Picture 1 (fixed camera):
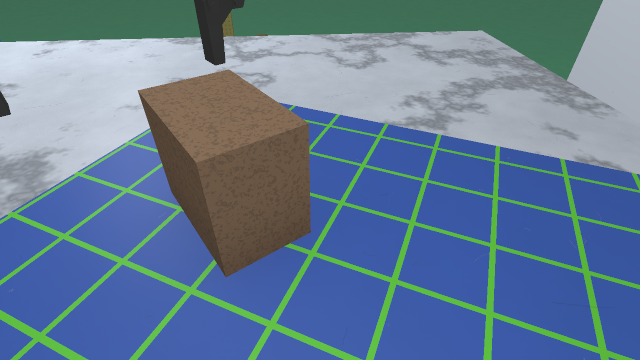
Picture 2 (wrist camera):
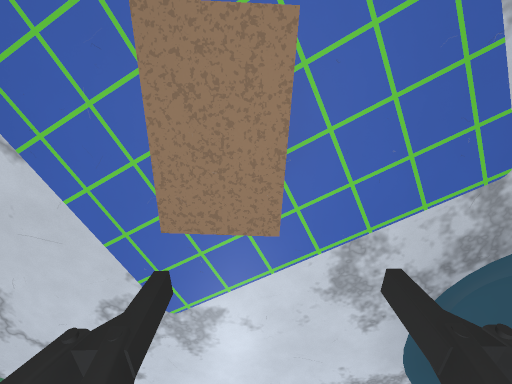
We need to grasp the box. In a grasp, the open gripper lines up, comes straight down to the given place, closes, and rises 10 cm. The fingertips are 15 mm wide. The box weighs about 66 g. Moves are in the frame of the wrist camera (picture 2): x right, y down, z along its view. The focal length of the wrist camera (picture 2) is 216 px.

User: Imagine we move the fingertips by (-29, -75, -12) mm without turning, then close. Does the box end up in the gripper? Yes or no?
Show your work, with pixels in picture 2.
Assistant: Open fingertips: (94, 122) and (333, 120)
Their height above the table: 46 mm
Way in: clear.
The fingers overlap it by 21 mm from their tips.
Width at the pads: 49 mm
Once gripped, the pads press on it head-on.
Weight: about 66 g
Center of mass: (228, 130), 5 mm horizontally from the middle of where it's gripped
The pads can hold that.
Answer: Yes
